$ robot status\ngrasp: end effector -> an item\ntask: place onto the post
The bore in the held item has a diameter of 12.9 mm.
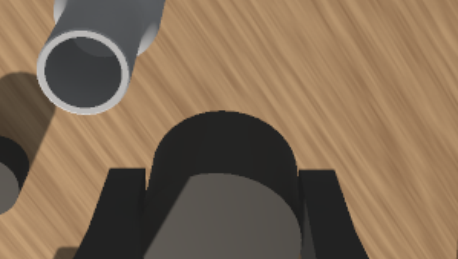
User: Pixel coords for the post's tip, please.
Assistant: (83, 73)
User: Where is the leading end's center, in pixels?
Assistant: (224, 171)
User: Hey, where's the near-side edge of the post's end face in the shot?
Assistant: (90, 29)
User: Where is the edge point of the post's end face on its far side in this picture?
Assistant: (76, 114)
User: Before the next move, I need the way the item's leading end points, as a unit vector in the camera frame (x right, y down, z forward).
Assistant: [0.06, -0.43, 0.90]
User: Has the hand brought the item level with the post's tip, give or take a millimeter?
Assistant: No
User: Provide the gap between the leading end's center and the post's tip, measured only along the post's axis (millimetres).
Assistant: 14.7 mm
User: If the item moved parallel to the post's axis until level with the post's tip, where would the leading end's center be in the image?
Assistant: (224, 114)
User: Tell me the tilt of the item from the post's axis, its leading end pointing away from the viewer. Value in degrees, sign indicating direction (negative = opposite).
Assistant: -5.9
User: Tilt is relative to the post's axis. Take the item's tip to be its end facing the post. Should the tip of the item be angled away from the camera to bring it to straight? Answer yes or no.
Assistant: yes
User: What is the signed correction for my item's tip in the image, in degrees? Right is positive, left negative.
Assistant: -1.5°
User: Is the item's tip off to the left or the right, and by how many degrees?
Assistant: The right, 1.5°
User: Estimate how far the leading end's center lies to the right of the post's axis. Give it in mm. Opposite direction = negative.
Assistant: 19.1
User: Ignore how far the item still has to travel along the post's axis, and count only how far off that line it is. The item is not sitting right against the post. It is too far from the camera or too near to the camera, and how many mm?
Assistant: Too far from the camera, by 2.2 mm.
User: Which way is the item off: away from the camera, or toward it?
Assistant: away
